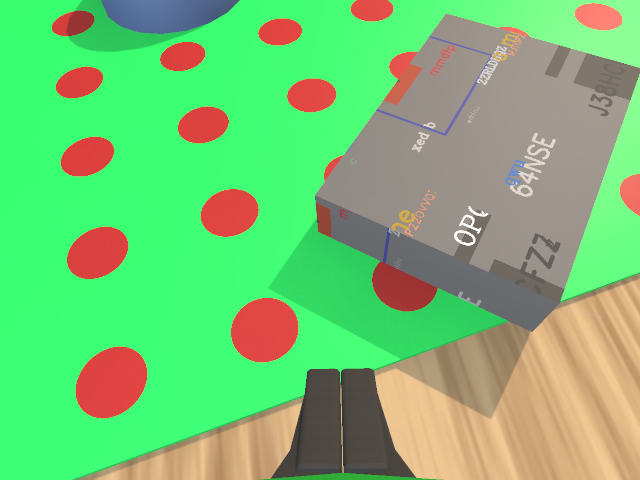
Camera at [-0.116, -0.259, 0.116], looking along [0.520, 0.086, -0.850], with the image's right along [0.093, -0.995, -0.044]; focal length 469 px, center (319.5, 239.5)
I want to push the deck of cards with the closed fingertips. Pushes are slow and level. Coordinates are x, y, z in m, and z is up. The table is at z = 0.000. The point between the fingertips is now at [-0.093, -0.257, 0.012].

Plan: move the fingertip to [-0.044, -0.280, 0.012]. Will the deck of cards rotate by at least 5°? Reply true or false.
false

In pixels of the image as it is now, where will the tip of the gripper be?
[440, 220]

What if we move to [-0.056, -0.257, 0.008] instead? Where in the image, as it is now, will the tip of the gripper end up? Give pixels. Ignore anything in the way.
[351, 259]

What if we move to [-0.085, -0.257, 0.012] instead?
[343, 366]

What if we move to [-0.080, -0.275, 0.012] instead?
[427, 348]

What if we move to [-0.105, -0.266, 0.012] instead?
[381, 468]
